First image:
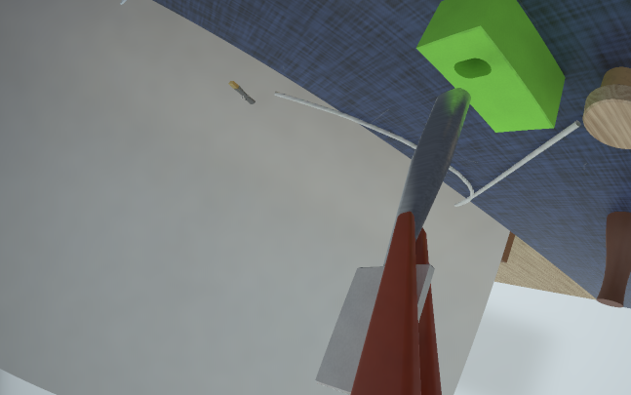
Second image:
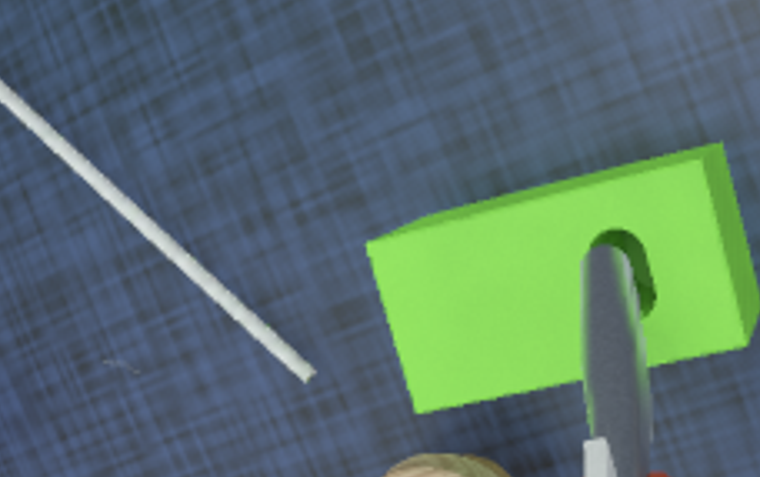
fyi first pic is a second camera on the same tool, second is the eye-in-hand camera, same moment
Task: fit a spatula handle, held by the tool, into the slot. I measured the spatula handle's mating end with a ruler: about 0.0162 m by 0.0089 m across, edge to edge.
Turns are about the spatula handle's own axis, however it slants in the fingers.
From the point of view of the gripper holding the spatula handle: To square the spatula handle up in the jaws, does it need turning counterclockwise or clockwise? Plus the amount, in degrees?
Clockwise, 10.5°
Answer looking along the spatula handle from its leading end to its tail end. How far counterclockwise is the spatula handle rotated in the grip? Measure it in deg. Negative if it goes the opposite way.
-10.5
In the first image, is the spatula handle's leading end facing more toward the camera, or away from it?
Away
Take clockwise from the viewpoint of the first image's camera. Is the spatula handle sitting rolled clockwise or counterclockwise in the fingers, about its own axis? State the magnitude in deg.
Counterclockwise, 10.5°
